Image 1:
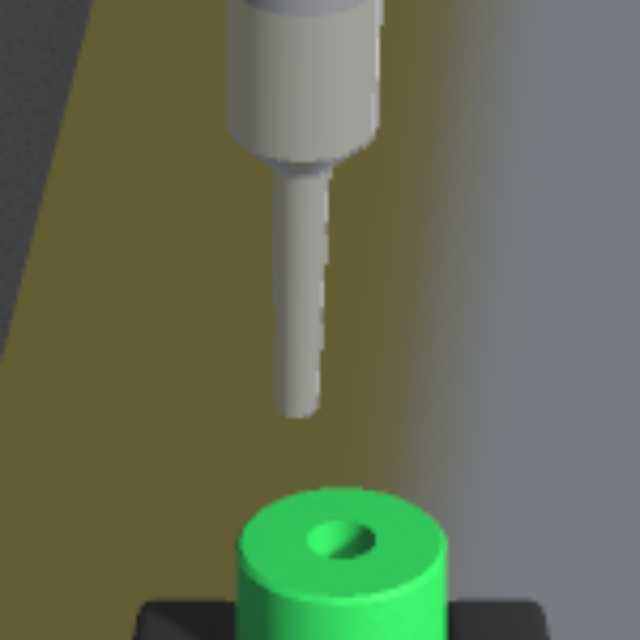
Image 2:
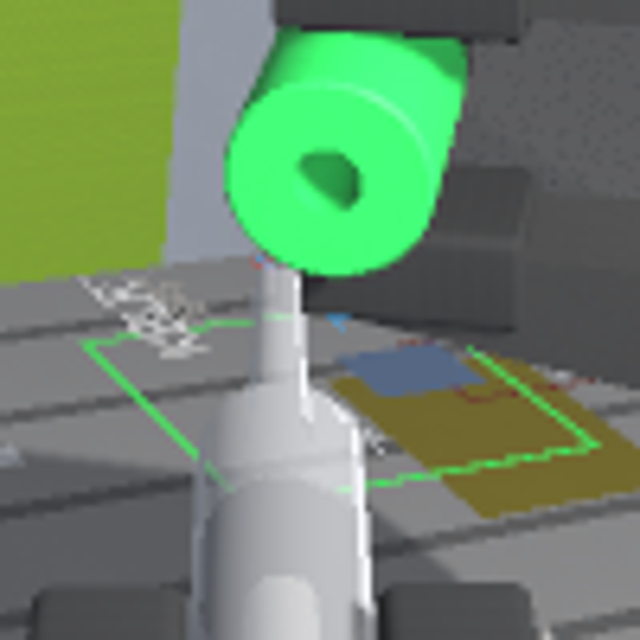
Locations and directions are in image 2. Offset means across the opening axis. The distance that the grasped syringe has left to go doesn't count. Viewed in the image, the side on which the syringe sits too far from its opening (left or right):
Left
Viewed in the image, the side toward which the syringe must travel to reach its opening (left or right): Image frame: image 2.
Right
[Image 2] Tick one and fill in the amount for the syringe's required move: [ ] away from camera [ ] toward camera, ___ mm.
Toward camera, 4 mm
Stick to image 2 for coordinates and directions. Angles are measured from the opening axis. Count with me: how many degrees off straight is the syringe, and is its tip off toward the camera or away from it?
5 degrees, away from the camera.
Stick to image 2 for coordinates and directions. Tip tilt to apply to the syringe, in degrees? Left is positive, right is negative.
-9°
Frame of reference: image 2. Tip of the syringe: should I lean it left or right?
Right.
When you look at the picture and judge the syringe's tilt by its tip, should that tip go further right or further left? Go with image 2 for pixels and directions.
The tip should go further right.
